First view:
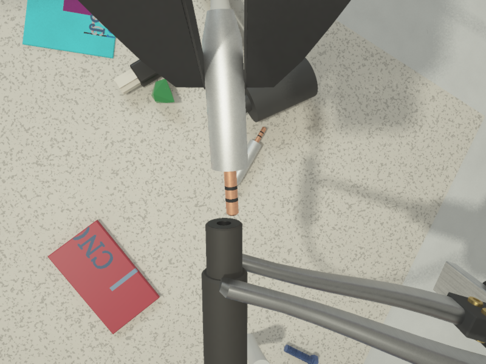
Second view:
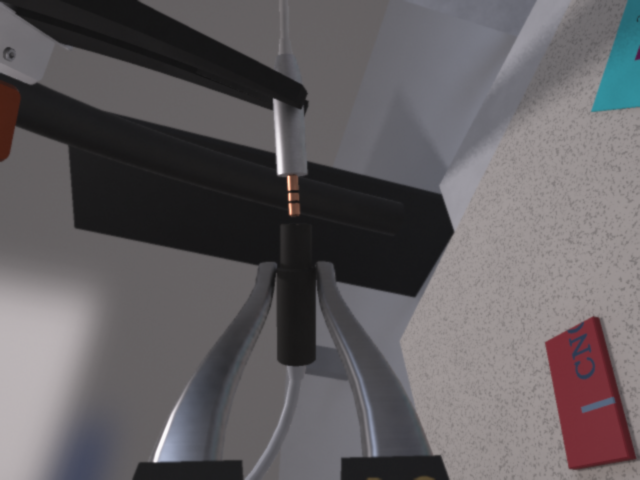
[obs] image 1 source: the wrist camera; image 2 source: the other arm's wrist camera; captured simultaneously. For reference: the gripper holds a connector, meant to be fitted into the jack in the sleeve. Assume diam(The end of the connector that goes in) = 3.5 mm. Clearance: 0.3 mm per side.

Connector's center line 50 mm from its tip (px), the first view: (221, 26)
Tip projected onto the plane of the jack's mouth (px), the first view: (232, 223)
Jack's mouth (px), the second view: (295, 224)
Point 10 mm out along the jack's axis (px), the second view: (295, 194)
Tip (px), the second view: (294, 216)
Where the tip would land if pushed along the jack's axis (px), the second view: (294, 224)
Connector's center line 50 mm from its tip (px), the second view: (286, 68)
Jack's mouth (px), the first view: (223, 223)
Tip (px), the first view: (232, 214)
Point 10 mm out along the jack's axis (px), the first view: (223, 189)
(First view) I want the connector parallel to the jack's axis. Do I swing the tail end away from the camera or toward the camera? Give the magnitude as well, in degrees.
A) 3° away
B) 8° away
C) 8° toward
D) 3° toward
A
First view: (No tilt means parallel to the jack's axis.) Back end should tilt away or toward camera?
away
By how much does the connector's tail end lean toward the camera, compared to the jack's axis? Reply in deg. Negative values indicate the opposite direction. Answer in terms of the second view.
-3
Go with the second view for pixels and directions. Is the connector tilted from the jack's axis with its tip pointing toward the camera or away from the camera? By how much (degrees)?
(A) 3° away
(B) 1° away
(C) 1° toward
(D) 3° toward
D
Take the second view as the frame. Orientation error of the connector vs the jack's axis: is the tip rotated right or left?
Right
